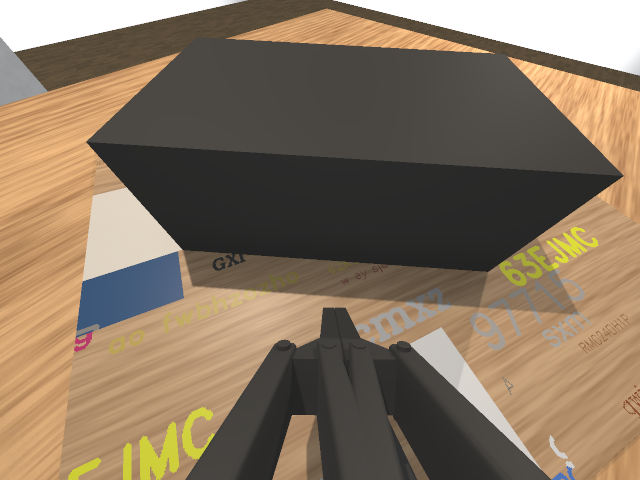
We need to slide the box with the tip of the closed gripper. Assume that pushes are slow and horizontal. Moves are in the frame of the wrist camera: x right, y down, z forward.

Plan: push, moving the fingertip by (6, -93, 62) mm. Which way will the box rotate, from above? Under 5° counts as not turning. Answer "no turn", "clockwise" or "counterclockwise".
no turn

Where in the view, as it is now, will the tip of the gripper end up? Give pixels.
(336, 178)
